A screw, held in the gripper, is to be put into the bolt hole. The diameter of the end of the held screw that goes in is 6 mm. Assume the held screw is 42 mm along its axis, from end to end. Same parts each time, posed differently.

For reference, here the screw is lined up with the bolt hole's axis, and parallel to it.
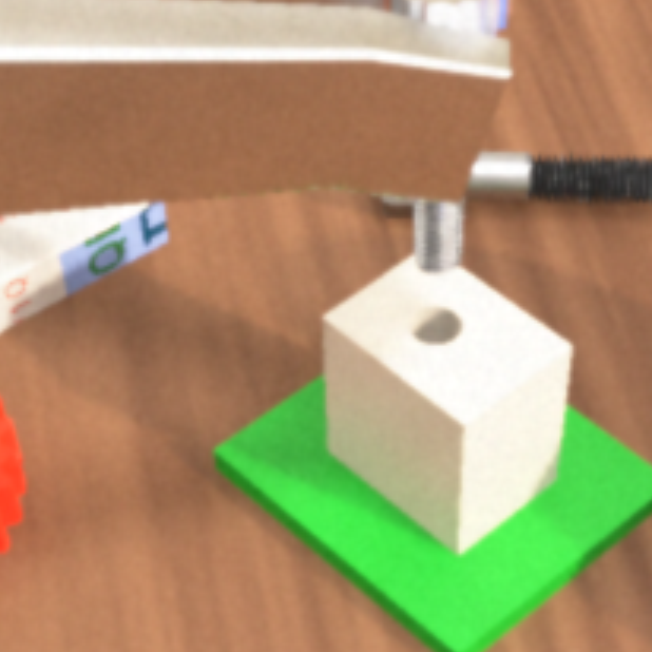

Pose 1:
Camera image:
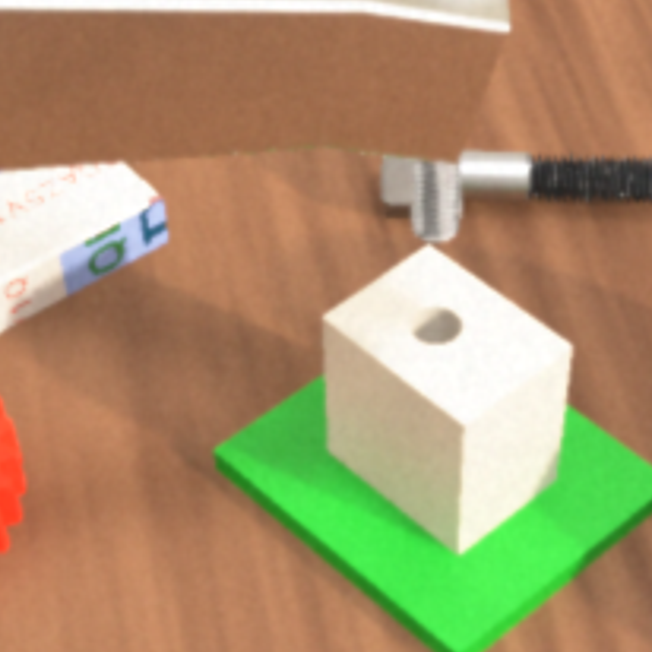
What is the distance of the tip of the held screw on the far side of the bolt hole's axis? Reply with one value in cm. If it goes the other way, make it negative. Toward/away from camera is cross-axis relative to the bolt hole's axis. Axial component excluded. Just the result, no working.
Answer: -0.04

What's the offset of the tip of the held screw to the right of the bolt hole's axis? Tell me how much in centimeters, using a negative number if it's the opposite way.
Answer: -0.04

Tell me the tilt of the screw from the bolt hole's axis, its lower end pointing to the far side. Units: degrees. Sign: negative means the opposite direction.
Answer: 0

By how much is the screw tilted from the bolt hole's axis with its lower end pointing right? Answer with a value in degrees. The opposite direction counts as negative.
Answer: 0

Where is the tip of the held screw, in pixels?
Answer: (435, 227)

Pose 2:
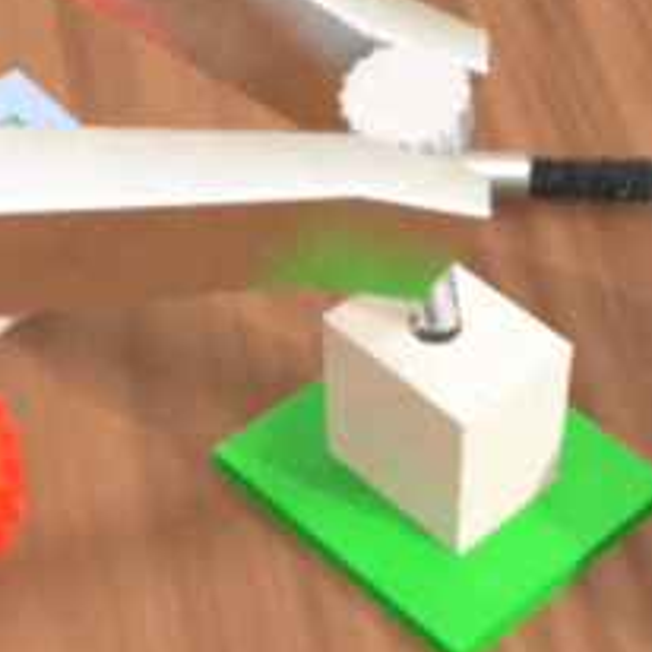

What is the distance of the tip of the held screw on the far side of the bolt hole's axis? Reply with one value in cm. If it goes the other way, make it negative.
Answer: 0.13

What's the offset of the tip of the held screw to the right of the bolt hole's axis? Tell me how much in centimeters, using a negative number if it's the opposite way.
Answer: 0.03

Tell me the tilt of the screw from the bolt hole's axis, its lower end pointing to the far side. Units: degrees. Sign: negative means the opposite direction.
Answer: 11

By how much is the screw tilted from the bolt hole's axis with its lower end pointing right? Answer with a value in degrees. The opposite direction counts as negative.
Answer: 6

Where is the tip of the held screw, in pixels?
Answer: (438, 314)

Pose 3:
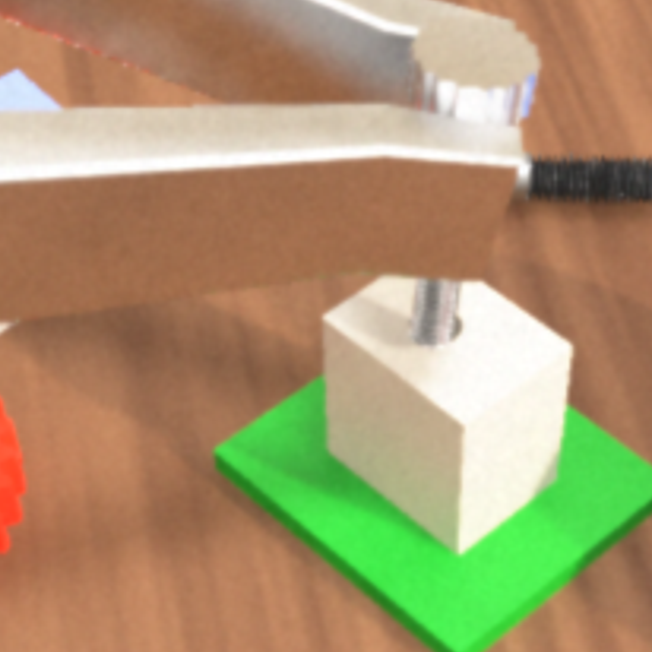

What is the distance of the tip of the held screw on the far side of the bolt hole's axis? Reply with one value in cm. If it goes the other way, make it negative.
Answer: -0.37

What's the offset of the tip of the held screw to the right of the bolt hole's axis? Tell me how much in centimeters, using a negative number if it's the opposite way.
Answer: -0.06

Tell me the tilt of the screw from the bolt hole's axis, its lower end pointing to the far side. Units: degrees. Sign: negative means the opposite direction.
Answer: -3

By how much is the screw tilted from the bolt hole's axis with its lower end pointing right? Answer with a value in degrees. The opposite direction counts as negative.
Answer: -6

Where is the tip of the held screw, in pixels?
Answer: (430, 335)

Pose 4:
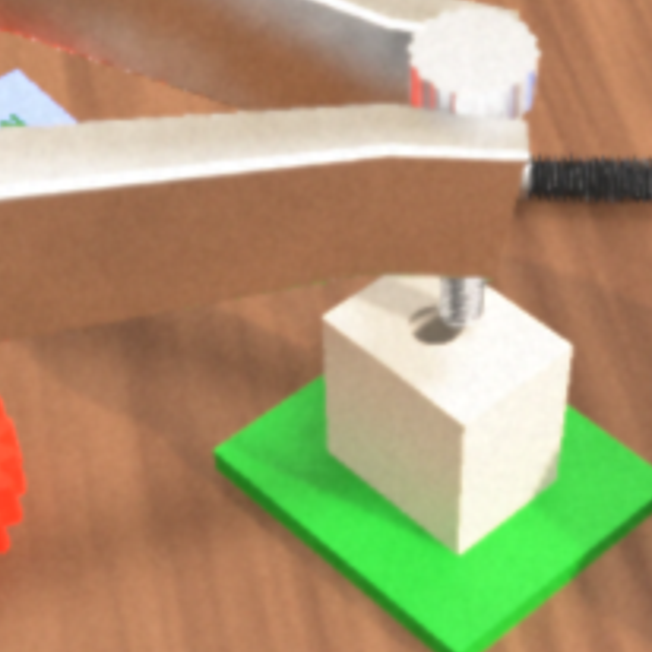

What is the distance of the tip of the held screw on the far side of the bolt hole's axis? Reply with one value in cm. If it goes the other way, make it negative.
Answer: 0.03

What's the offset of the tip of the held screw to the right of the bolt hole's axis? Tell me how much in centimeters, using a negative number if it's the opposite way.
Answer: 0.33

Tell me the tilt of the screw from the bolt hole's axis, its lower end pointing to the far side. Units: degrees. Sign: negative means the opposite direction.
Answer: 3

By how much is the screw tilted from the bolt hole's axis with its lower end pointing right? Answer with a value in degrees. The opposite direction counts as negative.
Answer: 0

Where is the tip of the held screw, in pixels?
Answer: (461, 311)

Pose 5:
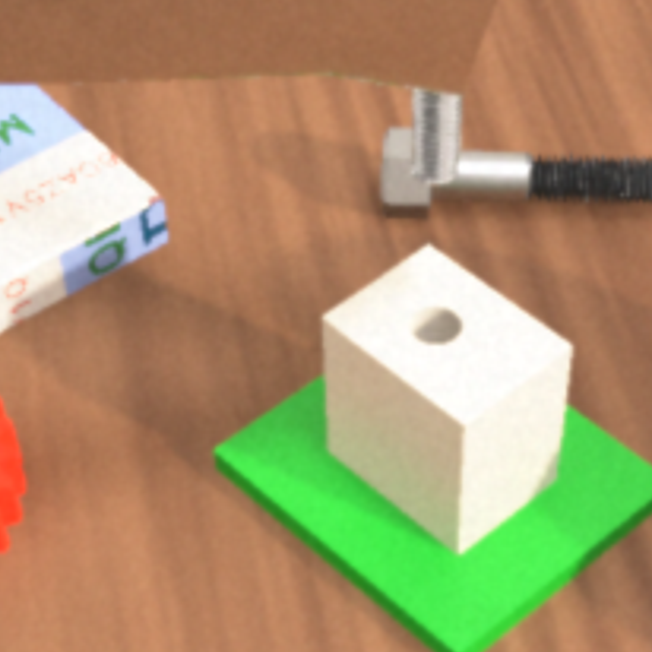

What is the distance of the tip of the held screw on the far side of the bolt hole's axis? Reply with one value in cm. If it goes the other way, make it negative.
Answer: 0.54

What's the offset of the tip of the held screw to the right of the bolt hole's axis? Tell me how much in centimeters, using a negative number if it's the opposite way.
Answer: -0.07

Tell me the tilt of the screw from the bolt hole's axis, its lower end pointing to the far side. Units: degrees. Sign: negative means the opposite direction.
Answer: -1

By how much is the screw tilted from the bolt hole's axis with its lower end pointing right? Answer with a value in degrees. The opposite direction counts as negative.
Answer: -1

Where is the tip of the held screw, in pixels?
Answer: (434, 170)

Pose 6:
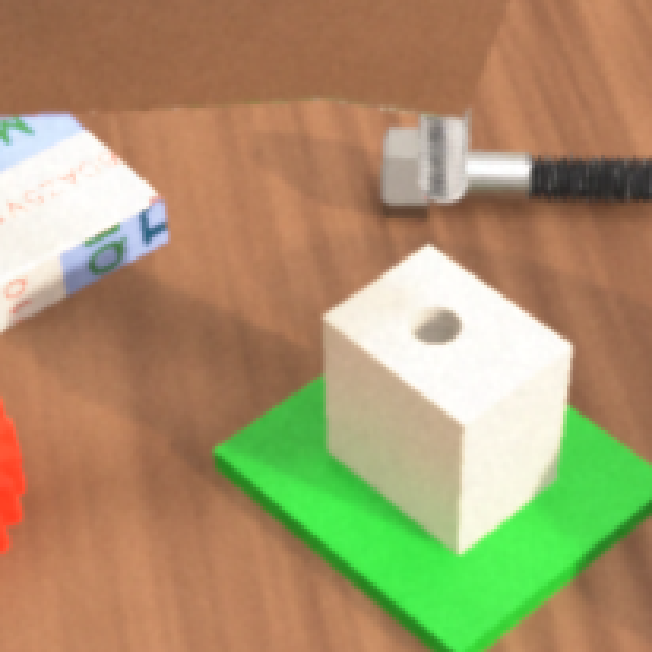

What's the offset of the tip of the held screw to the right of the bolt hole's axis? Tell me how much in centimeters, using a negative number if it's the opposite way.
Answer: 0.05

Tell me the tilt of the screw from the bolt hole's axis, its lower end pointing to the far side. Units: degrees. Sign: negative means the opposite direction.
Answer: 1

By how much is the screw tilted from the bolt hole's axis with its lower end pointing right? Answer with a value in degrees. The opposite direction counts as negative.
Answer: 1

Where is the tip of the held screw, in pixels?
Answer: (443, 187)

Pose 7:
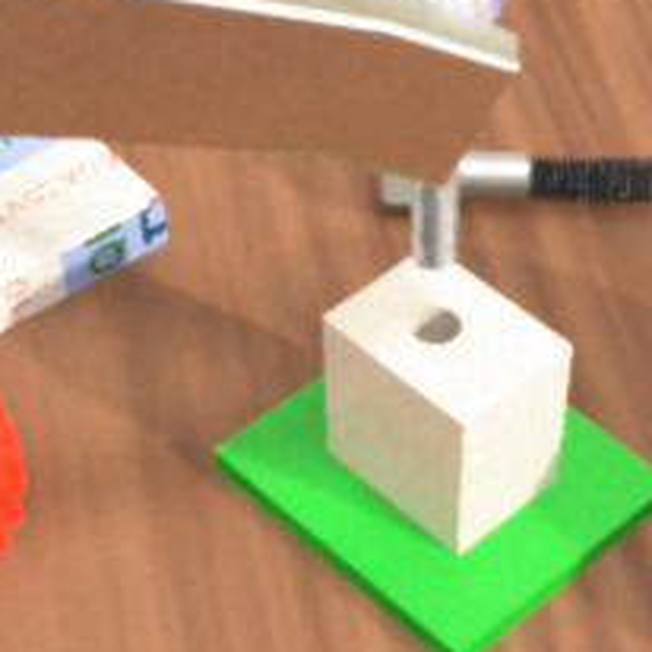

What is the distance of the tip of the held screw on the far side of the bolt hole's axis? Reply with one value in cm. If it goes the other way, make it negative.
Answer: 0.21

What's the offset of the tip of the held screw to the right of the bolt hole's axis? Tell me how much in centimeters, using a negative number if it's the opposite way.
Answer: -0.04

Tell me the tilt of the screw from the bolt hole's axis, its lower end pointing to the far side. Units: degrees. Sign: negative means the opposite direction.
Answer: -3

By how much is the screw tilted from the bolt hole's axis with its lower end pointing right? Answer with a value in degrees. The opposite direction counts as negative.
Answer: 0

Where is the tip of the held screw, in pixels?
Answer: (434, 258)
